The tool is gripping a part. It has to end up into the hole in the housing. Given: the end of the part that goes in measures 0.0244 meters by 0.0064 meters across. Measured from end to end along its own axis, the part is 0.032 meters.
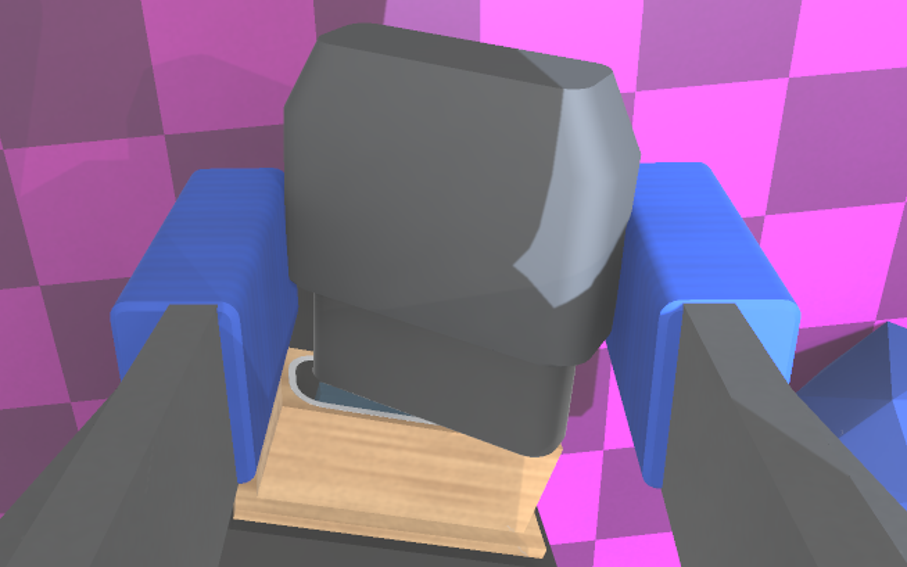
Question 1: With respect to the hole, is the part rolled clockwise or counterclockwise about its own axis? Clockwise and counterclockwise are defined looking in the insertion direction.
clockwise
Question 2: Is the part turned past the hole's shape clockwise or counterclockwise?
clockwise
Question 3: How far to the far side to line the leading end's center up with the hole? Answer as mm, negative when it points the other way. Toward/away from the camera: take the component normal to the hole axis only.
4.9
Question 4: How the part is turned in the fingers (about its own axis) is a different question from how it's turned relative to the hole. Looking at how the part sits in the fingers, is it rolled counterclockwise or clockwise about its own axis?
clockwise
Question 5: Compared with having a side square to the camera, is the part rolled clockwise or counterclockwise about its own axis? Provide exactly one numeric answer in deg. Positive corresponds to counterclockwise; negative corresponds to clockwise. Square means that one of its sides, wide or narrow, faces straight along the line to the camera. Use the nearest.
-25
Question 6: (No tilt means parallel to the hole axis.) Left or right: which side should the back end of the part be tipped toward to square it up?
Right
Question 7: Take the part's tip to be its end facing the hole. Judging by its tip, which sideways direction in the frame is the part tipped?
Right
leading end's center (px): (434, 402)
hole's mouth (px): (419, 397)
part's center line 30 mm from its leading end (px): (457, 81)
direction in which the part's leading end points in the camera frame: [-0.03, 0.87, 0.49]
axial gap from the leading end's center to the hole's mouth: 3.3 mm
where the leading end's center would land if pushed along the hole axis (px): (423, 429)
